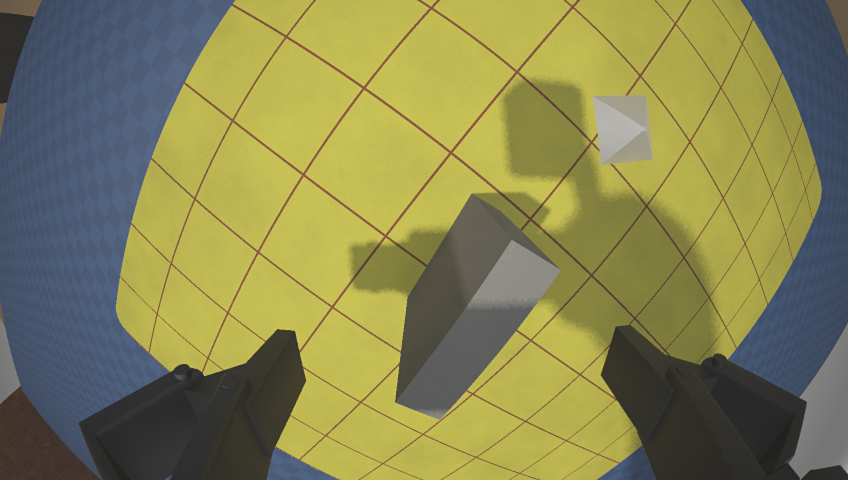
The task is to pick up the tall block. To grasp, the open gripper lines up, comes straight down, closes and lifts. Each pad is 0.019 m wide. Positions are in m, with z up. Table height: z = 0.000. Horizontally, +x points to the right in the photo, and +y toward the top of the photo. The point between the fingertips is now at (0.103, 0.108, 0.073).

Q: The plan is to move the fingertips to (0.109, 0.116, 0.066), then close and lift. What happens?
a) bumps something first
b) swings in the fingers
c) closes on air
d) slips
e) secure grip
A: e

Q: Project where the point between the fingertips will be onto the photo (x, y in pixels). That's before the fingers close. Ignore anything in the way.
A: (478, 325)

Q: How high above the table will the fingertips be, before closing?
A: 0.066 m
